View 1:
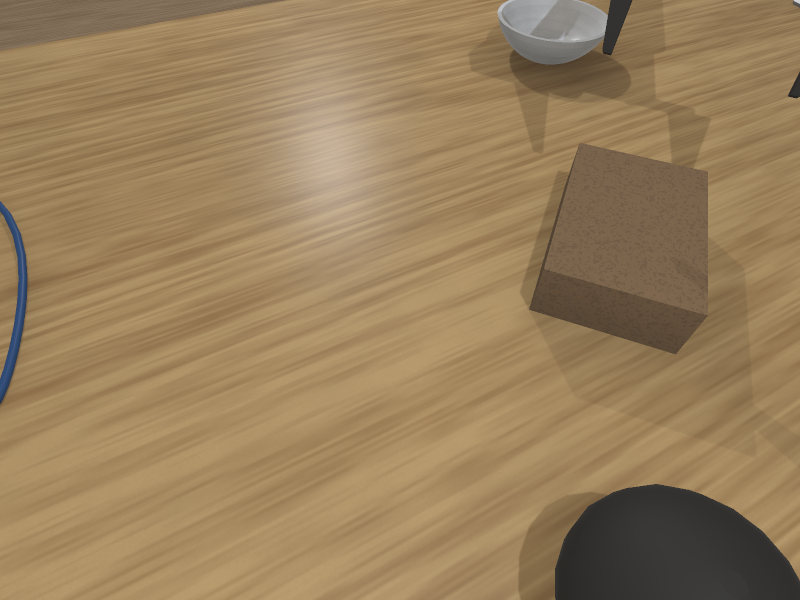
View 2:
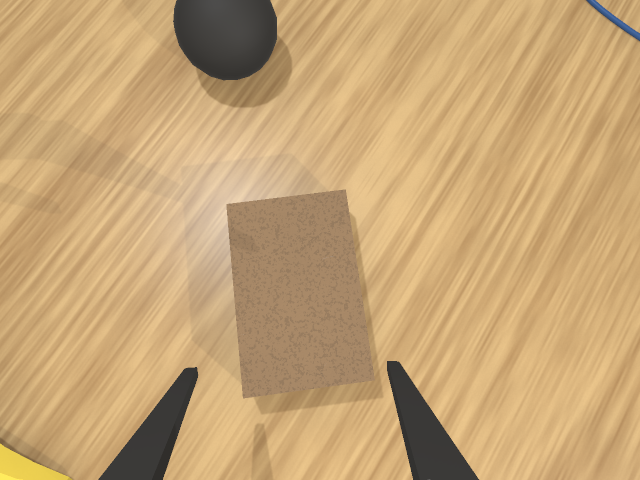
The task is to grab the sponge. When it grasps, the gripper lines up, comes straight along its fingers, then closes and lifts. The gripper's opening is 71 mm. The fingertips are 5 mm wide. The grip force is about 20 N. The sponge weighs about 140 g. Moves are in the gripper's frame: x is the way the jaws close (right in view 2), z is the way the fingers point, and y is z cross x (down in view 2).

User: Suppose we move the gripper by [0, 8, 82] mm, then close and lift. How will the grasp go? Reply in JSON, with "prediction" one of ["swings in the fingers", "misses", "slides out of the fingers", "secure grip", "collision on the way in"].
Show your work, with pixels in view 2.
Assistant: Open fingertips: [234, 287] and [362, 283]
Their height above the table: 5 mm
Way in: clear.
The fingers overlap it by 29 mm from their tips.
Width at the pads: 65 mm
Once gripped, the pads press on it about 5° from head-on.
Weight: about 140 g
Center of mass: [298, 291]
The pads can hold that.
Answer: {"prediction": "secure grip"}
